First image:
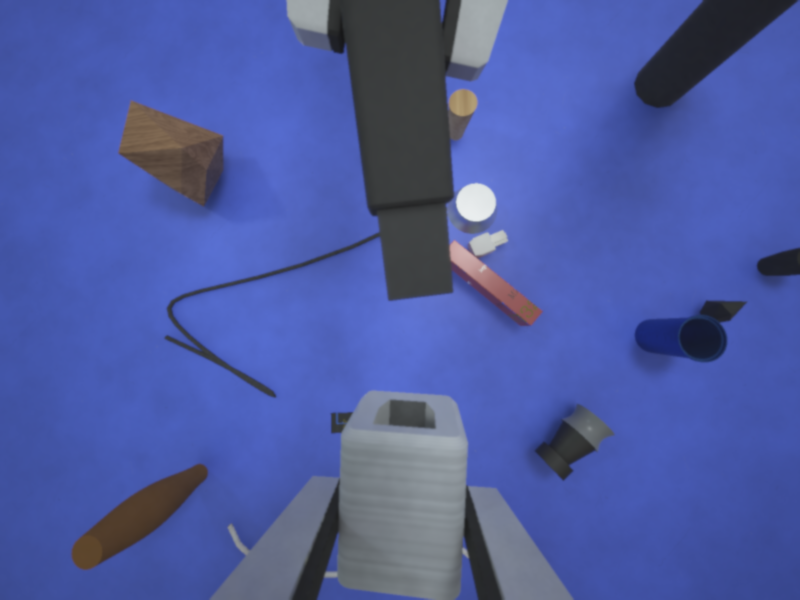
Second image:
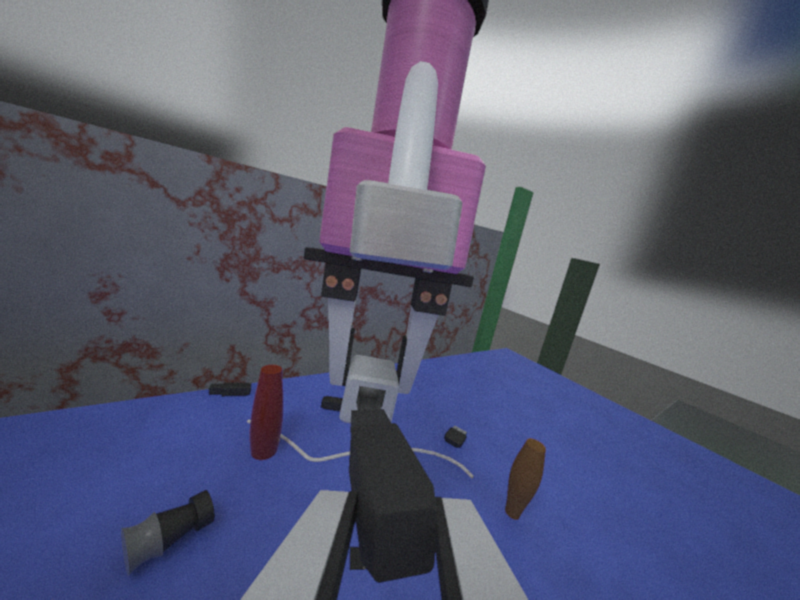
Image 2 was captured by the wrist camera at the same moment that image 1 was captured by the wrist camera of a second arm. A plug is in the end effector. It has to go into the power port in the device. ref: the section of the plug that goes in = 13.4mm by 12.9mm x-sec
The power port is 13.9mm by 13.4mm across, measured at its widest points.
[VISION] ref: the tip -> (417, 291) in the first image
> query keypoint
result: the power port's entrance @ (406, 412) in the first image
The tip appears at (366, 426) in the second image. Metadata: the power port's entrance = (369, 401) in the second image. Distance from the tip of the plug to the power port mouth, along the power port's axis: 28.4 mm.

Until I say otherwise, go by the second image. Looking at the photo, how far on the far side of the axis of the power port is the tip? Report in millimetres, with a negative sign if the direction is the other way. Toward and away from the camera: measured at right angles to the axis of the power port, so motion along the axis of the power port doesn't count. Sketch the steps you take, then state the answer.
The second image: tip at (366, 426), power port at (369, 401)
The first image: tip at (417, 291), power port at (406, 412)
Let g be the gap along the axis, d the offset away from the second image's camera, and s the offset to the right in the second image
s ≈ -0.9 mm
In the second image it looks 9.4 mm out along the axis: 0.45 g + 0.89 d + 0.01 s = 9.4
In the first image it looks 24.5 mm out along the axis: 0.91 g + 0.41 d - 0.05 s = 24.5
Solving: g = 28.6 mm, d = -3.9 mm
Answer: -3.9
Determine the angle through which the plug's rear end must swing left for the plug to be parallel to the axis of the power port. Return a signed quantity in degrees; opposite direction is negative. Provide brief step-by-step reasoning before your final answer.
Tip at (366, 426)
50 mm back along its center line: (397, 520)
If it were straight, that would be at (359, 554)
The difference has a component of 36.7 px right
At about 4.52 px/mm, that's 36.7 / 4.52 = 8.1 mm
Its rear end leans asin(8.1 / 50) = 9° that way, so its tip points left
Answer: +9
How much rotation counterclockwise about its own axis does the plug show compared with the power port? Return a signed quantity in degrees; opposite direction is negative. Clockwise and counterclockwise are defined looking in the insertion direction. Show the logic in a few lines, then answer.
Across its tip, its midline runs from (350, 427) to (382, 425)
Matched to the power port, that would run from (350, 425) to (382, 427)
So it's rolled about 8° counterclockwise
Answer: +8
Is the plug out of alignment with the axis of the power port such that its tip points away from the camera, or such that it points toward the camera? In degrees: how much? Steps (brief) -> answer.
Tip at (366, 426)
50 mm back along its center line: (397, 520)
If it were straight, that would be at (359, 554)
The difference has a component of 28.1 px toward the camera
At about 4.03 px/mm, that's 28.1 / 4.03 = 7.0 mm
Its rear end leans asin(7.0 / 50) = 8° that way, so its tip points away from the camera
Answer: away, 8°
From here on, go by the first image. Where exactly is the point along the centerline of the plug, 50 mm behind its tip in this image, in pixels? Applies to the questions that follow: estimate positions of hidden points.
(388, 25)
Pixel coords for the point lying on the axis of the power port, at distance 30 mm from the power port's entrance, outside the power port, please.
(411, 284)
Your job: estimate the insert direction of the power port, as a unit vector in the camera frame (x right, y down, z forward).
[-0.04, 1.00, 0.05]
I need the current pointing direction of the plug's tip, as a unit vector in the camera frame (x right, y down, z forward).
[0.12, 0.97, 0.20]
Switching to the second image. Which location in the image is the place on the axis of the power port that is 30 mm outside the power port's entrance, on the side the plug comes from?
(368, 437)
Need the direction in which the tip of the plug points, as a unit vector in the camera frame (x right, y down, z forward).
[-0.25, 0.01, 0.97]
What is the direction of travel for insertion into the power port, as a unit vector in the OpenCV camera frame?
[-0.09, -0.12, 0.99]
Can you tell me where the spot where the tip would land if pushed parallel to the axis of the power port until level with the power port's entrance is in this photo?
(368, 394)
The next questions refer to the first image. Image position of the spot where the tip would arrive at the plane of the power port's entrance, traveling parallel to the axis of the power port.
(411, 419)
